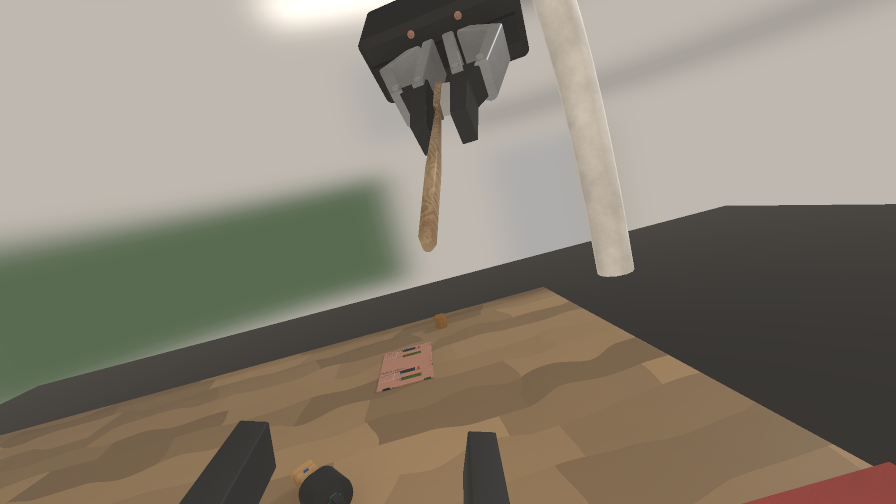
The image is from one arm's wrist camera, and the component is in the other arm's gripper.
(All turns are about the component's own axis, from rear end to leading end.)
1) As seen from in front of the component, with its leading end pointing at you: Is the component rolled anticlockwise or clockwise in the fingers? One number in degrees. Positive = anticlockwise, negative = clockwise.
-8
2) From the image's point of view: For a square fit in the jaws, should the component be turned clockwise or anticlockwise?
Anticlockwise
